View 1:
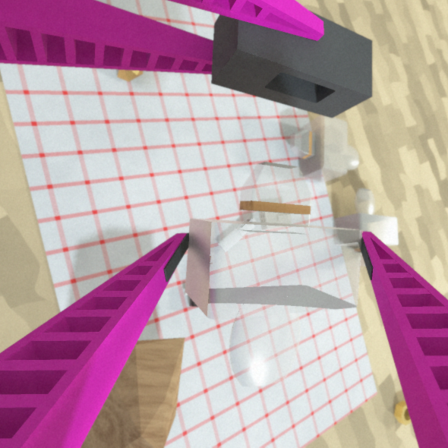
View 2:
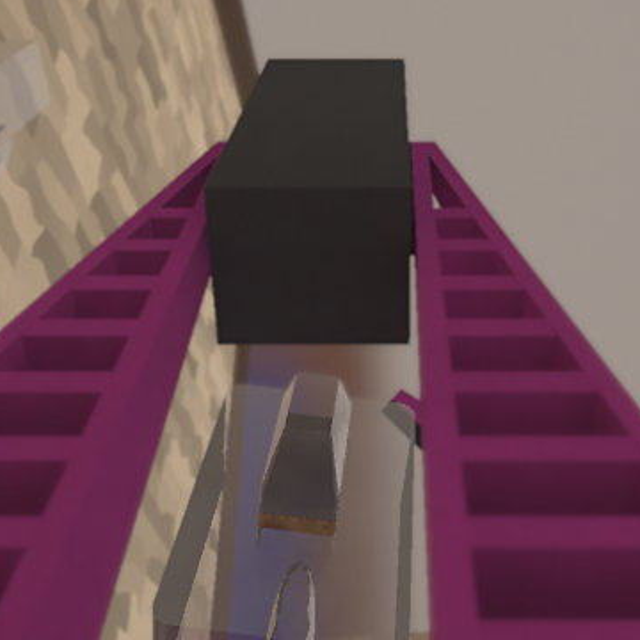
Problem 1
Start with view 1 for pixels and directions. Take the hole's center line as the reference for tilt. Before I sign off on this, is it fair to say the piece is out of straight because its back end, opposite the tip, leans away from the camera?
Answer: Yes

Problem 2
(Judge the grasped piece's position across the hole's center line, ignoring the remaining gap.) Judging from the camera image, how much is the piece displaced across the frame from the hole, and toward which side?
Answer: 8 mm toward the left

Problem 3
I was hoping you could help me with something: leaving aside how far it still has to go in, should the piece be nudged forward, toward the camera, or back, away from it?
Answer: forward

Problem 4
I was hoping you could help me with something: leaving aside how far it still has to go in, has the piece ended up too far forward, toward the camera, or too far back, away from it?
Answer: back

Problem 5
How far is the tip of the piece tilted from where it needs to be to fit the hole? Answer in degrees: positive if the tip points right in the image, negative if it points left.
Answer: +2°

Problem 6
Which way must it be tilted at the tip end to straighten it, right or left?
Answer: left
